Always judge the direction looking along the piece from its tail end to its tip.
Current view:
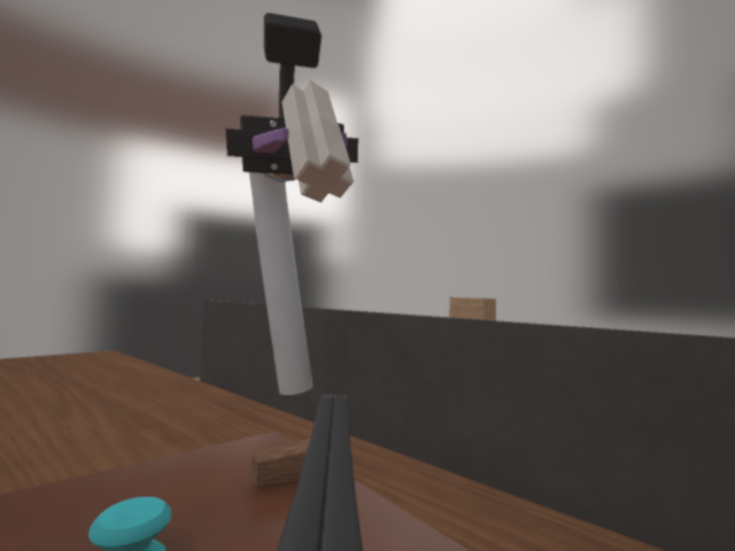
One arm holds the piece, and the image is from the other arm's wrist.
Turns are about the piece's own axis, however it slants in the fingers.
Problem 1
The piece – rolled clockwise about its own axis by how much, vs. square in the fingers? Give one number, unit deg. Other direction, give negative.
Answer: -25
